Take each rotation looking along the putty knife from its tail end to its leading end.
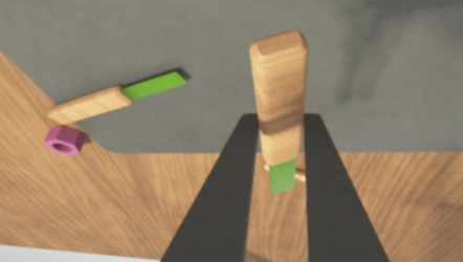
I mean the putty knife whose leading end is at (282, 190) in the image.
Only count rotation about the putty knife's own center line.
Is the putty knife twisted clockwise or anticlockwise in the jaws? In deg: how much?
20 degrees anticlockwise

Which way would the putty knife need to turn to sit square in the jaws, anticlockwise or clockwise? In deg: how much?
20 degrees clockwise

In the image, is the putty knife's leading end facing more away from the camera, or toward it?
away
